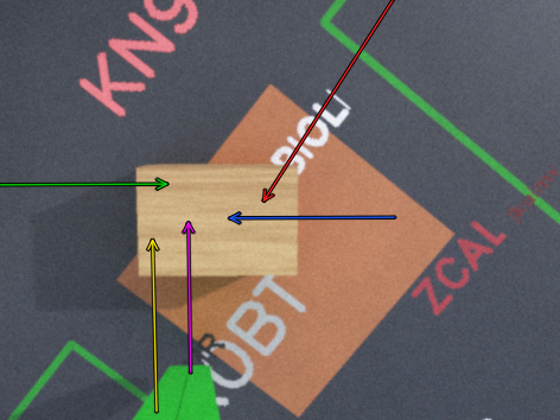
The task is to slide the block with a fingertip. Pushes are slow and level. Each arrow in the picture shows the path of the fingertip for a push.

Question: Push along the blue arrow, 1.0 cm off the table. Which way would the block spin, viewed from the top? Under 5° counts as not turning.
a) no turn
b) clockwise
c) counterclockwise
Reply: a
